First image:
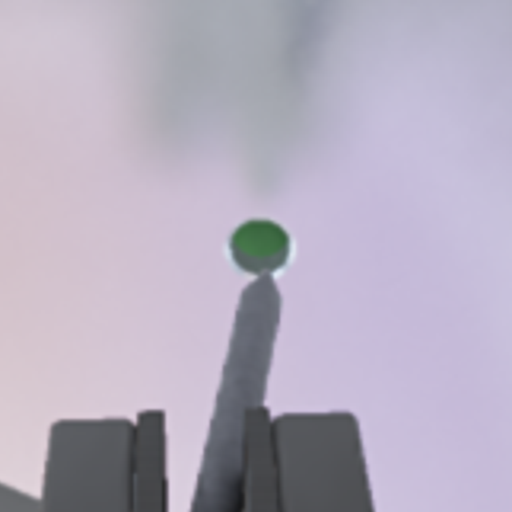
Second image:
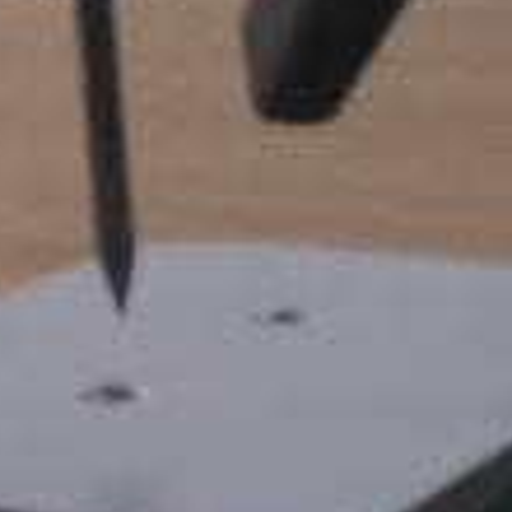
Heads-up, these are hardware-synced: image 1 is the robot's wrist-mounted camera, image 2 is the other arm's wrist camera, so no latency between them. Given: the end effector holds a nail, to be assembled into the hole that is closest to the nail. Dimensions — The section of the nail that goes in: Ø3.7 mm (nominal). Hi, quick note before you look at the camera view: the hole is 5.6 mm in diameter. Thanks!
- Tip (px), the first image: (267, 271)
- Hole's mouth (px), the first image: (260, 248)
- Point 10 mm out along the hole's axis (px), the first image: (258, 296)
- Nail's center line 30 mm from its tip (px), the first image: (227, 459)
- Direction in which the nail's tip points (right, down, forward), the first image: [0.12, -0.45, 0.89]
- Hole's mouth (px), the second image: (111, 393)
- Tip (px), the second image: (121, 315)
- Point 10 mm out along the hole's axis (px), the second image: (106, 290)
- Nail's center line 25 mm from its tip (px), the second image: (98, 53)
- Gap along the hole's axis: 7.8 mm
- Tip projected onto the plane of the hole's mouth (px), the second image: (125, 395)
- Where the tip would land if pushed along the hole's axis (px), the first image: (267, 235)

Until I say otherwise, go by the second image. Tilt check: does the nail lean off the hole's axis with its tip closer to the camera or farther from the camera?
Closer

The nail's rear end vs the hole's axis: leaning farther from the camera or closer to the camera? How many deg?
Farther, 5°

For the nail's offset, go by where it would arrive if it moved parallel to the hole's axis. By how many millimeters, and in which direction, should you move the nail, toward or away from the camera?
0.8 mm away from the camera

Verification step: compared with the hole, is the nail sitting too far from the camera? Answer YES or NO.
NO

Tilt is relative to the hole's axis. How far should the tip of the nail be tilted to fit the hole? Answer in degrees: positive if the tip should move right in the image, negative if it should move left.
-3°

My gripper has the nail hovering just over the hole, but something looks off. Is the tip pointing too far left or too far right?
Too far right.
